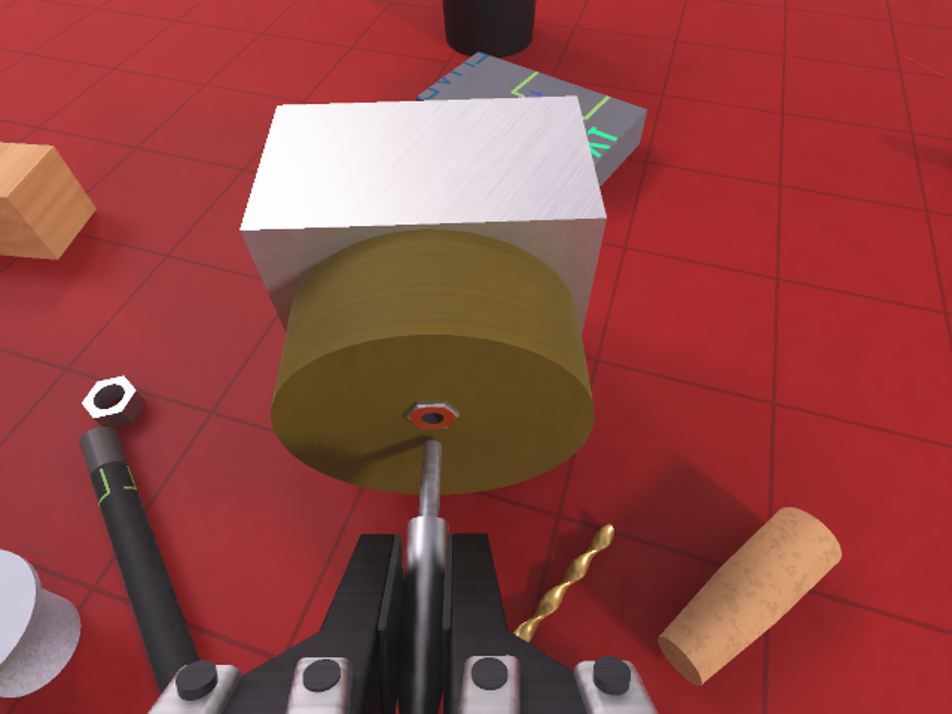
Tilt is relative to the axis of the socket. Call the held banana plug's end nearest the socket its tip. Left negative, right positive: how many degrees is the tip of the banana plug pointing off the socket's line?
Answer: 2°
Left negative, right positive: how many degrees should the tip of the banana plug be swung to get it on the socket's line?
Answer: -2°
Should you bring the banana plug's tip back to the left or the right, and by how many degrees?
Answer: The left, 2°
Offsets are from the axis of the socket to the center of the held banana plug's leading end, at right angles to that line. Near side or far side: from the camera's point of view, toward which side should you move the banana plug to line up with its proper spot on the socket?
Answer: Near side
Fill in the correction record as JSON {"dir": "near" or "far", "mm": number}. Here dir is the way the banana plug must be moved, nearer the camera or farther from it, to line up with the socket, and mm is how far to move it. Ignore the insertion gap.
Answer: {"dir": "near", "mm": 10.0}
